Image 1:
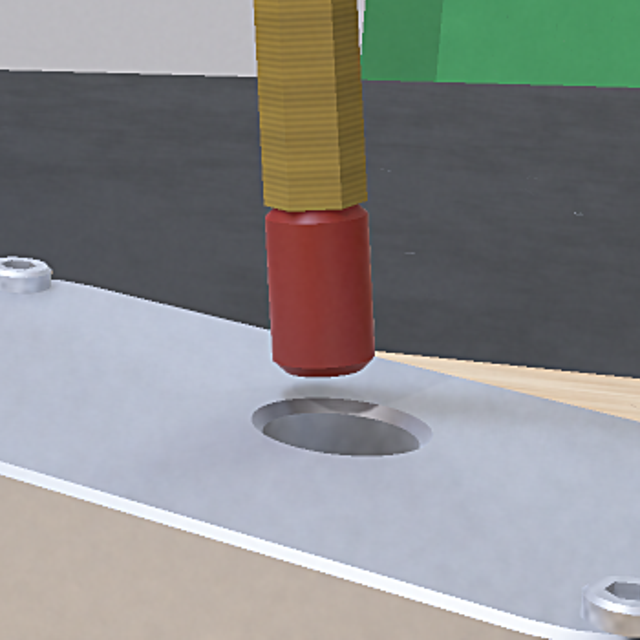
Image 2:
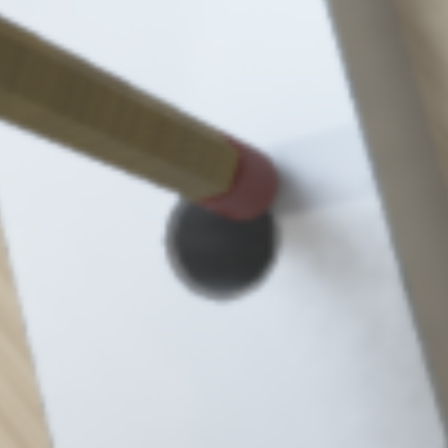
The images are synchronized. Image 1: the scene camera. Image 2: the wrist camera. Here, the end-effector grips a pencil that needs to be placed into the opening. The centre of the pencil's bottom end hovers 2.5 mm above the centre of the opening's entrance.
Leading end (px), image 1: [324, 368]
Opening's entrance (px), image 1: [341, 426]
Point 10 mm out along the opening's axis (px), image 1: [352, 305]
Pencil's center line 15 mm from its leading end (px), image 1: [315, 189]
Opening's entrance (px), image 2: [222, 238]
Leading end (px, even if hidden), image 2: [247, 184]
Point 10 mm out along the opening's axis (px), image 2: [195, 239]
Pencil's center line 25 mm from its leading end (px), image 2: [165, 146]
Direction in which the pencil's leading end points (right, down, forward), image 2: [0.25, 0.31, 0.92]
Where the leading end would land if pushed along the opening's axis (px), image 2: [253, 184]
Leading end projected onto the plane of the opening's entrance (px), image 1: [321, 397]
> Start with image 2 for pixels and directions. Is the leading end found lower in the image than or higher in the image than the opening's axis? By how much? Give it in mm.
6.4 mm higher
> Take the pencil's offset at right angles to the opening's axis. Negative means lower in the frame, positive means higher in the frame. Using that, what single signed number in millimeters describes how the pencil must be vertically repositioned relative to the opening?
-6.4 mm
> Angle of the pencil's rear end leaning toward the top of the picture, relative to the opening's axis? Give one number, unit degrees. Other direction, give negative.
8
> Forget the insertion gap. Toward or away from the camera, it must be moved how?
Away from the camera
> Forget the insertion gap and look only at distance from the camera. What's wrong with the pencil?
Too close to the camera.
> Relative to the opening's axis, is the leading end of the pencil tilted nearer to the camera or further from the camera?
Nearer
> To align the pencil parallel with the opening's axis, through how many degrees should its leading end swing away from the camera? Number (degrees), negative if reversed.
3
